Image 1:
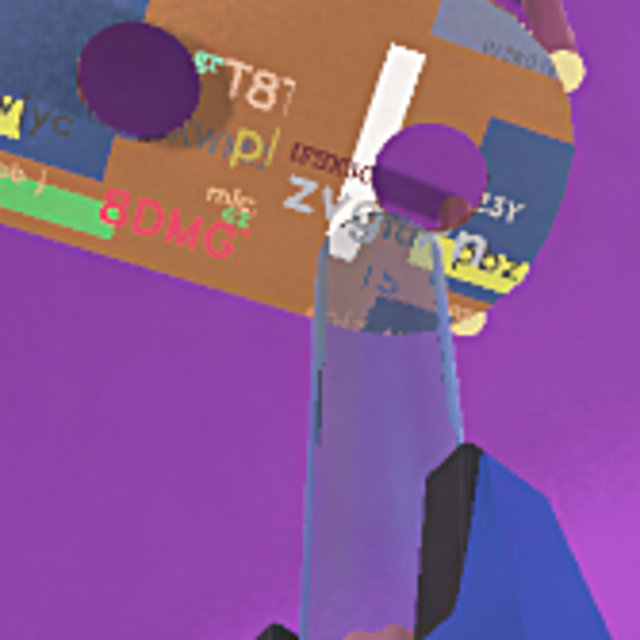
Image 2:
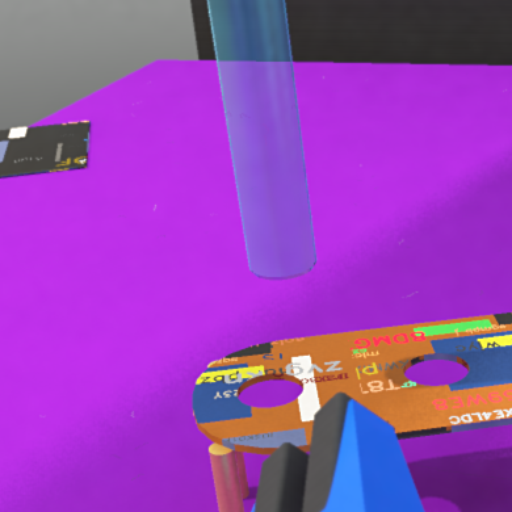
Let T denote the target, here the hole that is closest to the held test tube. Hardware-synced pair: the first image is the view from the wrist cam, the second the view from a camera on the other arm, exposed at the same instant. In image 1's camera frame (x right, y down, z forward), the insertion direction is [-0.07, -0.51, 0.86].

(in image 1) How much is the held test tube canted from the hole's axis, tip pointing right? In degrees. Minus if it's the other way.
-1
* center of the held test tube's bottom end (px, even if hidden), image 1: (379, 268)
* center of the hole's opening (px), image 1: (429, 179)
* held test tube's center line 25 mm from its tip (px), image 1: (384, 385)
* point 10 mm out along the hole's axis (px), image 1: (431, 211)
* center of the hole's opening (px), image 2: (270, 390)
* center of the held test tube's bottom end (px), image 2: (283, 267)
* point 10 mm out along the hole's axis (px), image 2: (265, 347)
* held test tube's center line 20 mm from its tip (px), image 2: (270, 170)
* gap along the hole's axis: 26.6 mm
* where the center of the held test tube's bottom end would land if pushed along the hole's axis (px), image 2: (296, 383)
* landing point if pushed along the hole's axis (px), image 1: (381, 175)
